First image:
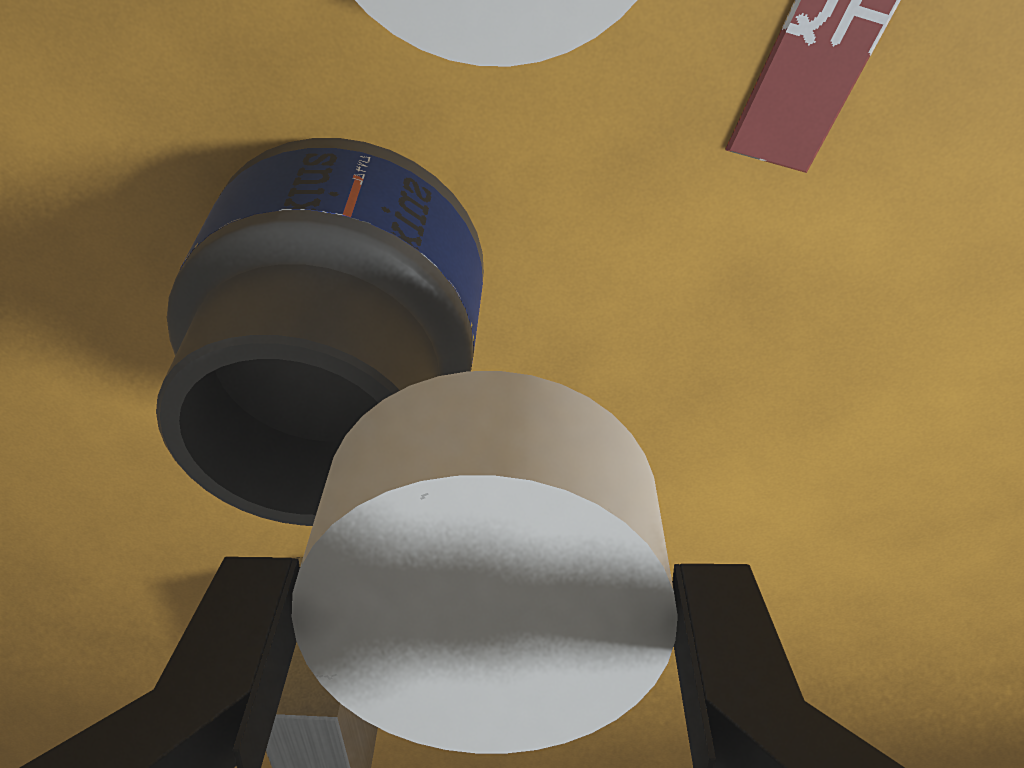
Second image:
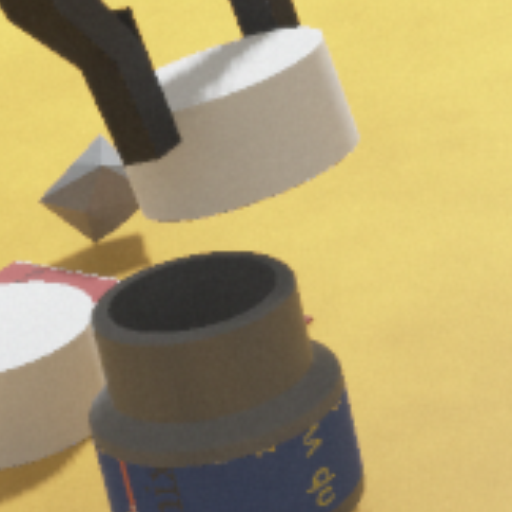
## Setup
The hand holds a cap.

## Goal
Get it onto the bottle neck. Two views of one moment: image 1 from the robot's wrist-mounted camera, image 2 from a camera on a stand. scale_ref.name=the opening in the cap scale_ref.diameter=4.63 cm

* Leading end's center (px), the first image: (491, 511)
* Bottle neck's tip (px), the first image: (291, 442)
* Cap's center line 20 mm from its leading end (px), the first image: (485, 604)
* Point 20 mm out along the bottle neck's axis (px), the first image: (261, 538)
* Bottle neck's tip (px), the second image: (192, 293)
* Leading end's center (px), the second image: (251, 174)
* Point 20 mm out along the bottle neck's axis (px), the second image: (172, 209)
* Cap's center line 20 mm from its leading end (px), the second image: (220, 91)
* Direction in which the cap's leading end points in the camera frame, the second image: [0.29, 0.89, 0.35]
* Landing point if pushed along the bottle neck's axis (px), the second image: (263, 226)
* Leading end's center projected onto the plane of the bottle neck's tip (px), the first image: (496, 451)
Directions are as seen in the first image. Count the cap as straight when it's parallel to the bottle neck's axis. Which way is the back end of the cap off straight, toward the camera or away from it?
Toward the camera, by 11°.
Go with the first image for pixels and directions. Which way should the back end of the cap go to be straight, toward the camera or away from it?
Away from the camera, by 11°.
